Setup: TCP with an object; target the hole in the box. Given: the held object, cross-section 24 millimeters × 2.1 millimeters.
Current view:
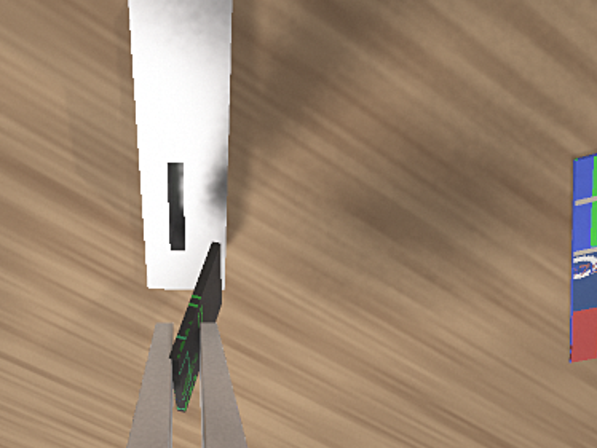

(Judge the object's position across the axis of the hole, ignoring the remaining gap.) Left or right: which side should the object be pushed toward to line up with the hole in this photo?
left

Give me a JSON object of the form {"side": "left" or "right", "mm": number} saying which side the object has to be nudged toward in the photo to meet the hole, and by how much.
{"side": "left", "mm": 11.7}

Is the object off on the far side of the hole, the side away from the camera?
Yes

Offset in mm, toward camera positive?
-8.4 mm

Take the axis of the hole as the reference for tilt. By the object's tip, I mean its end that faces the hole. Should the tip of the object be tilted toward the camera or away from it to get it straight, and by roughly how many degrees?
Away from the camera, 17.3°

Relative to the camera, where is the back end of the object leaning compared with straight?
Away from the camera

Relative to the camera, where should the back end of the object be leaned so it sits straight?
Toward the camera

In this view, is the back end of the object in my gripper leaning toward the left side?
Yes

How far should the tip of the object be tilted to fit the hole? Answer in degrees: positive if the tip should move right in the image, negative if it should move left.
-12.9°
